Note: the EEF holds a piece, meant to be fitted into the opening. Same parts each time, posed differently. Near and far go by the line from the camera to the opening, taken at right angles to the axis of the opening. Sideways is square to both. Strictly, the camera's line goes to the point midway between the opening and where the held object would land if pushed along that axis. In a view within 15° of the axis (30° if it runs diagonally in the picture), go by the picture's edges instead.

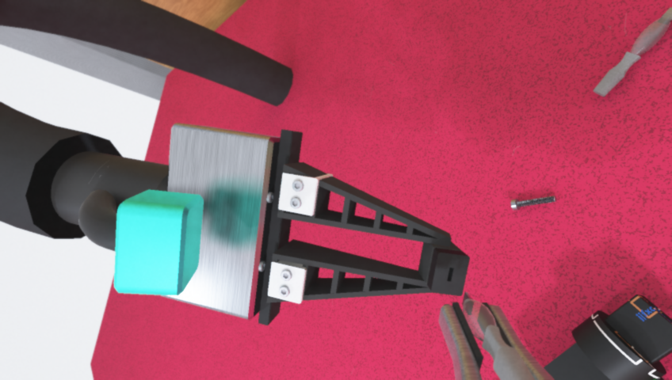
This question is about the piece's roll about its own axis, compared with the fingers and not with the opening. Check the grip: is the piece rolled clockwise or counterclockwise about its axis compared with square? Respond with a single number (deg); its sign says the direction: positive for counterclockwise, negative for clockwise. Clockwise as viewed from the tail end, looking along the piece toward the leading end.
-9

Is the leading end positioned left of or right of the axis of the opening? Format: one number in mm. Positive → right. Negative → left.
0.3
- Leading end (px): (464, 298)
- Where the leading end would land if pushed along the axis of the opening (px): (450, 281)
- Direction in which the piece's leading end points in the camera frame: [0.07, -0.14, 0.99]

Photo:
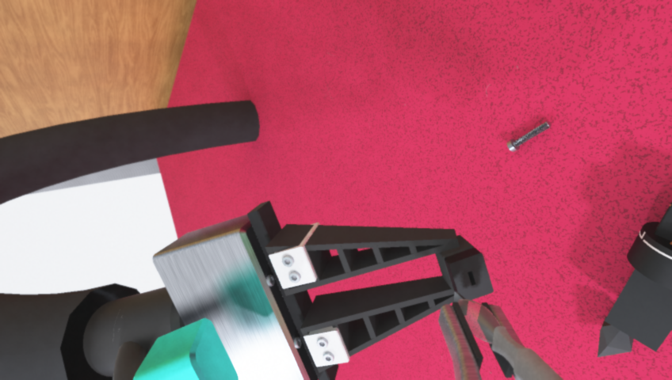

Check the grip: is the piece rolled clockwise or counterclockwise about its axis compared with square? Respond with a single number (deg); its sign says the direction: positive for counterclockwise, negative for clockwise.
-3

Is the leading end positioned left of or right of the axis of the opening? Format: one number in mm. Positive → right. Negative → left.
-9.6
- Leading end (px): (455, 297)
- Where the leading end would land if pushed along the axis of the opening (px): (449, 290)
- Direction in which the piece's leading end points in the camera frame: [-0.16, -0.16, 0.98]

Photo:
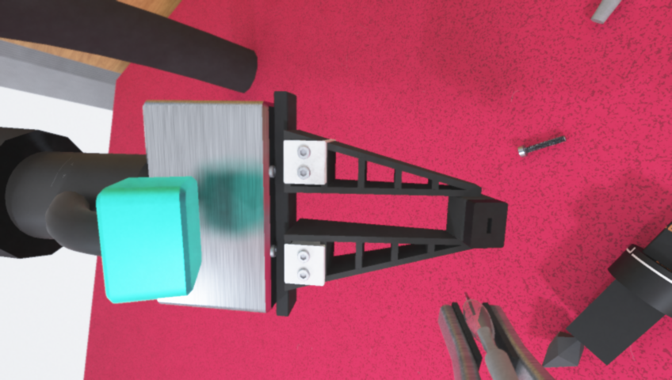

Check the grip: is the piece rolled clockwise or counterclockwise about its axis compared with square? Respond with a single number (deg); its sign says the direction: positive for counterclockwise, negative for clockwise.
23

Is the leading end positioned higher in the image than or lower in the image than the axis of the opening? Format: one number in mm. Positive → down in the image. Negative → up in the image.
26.7
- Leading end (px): (467, 297)
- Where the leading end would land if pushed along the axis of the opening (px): (463, 293)
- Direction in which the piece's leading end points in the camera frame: [0.14, -0.16, 0.98]

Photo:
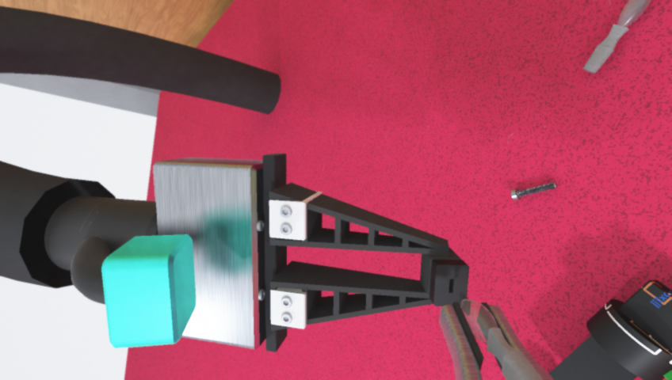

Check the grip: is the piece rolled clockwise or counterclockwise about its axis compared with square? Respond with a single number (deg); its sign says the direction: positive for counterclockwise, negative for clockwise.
0

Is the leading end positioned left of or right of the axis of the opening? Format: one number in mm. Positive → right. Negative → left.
0.0
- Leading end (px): (460, 297)
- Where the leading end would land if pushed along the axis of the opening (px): (451, 285)
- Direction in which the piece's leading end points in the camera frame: [-0.02, -0.17, 0.99]

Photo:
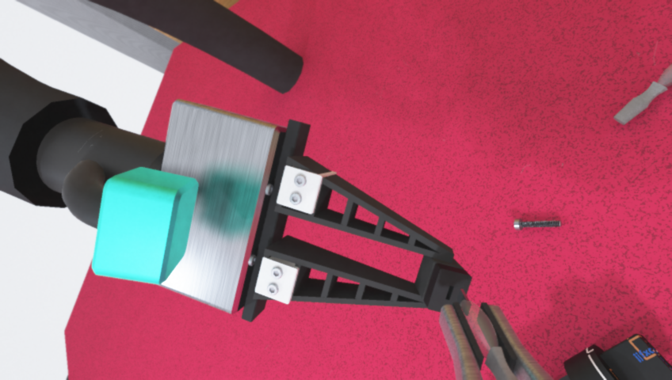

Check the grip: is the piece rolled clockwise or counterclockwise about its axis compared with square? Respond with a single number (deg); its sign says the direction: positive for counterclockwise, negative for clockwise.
-4

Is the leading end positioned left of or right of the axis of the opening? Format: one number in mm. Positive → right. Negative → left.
2.8
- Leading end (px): (459, 294)
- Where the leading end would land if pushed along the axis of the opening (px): (452, 285)
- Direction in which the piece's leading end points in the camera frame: [-0.06, -0.43, 0.90]

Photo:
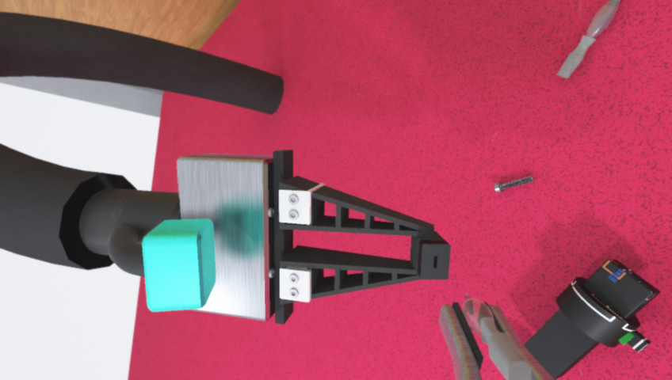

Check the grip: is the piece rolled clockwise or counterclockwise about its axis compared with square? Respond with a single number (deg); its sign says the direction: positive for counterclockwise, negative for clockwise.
4

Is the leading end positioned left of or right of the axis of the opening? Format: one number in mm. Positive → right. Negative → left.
1.2
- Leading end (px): (466, 300)
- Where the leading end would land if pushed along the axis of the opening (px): (437, 265)
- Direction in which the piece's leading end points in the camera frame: [0.12, -0.03, 0.99]

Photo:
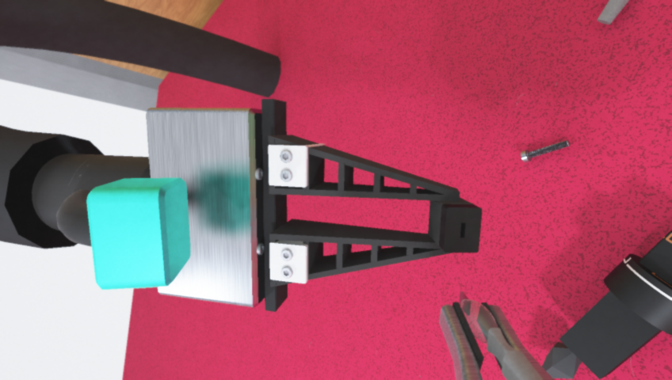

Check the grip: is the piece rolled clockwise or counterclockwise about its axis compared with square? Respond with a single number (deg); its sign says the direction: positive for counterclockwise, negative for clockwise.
0

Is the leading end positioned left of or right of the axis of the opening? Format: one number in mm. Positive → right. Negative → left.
-1.3
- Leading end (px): (460, 297)
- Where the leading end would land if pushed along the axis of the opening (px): (455, 291)
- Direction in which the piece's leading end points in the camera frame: [-0.02, -0.17, 0.99]

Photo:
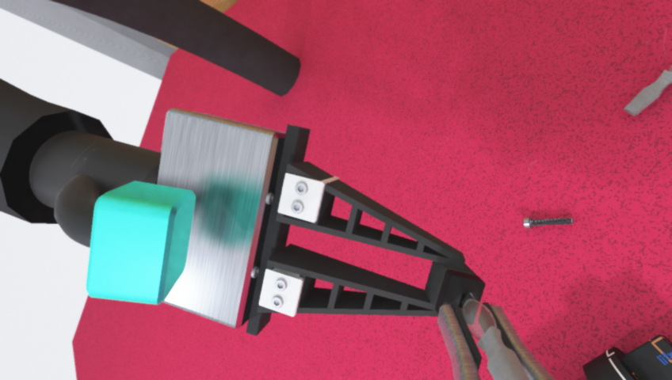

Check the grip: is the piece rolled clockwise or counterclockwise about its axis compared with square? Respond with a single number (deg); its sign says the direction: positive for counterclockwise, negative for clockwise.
-31

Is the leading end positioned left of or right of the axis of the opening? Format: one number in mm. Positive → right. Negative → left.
1.7
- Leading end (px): (466, 298)
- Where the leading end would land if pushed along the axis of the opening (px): (465, 297)
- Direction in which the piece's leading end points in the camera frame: [0.11, -0.15, 0.98]
